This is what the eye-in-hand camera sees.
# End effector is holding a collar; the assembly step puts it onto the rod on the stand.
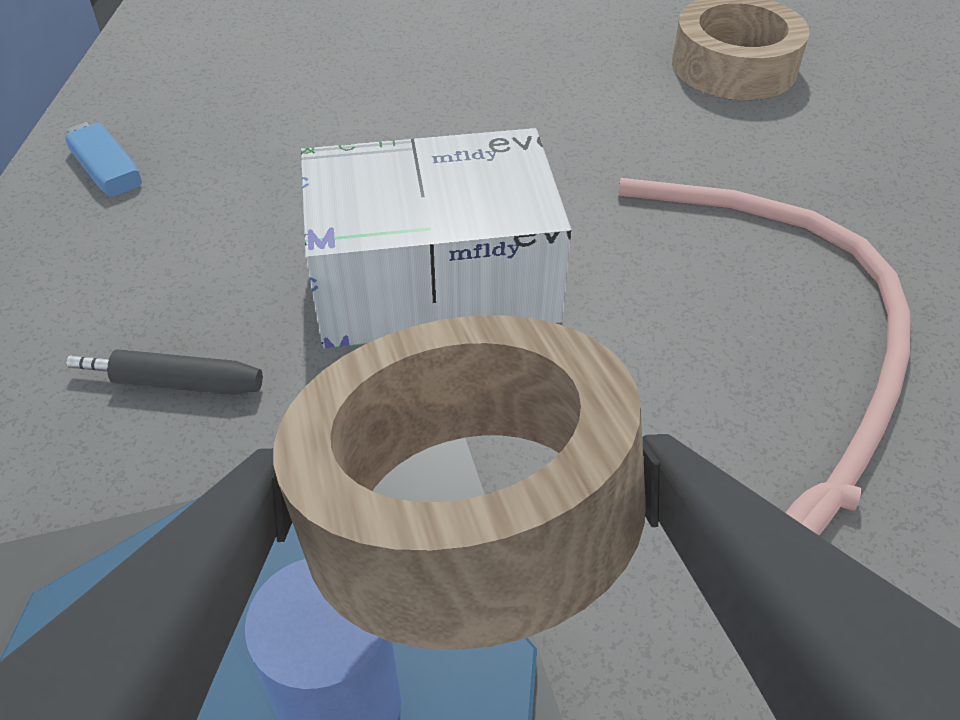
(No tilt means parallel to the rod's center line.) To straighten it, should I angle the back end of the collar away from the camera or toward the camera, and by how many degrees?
Toward the camera, 15 degrees
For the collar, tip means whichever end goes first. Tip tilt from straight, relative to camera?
15° toward the camera.
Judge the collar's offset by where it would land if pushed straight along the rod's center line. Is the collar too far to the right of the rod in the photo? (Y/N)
Y
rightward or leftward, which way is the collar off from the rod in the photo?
rightward
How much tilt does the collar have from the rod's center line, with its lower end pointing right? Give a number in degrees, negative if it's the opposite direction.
6
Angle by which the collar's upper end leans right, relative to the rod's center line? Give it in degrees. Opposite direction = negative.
-6
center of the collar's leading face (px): (473, 510)
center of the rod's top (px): (316, 619)
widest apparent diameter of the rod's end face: 146 px
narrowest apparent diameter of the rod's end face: 127 px
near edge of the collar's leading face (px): (504, 645)
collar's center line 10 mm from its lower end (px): (463, 459)
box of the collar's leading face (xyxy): [306, 405, 645, 651]
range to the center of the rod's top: 16.6 cm
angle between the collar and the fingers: 69°
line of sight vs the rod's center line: 28°
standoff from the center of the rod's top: 30.9 mm
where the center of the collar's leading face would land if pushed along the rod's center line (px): (473, 606)
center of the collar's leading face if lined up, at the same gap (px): (289, 523)
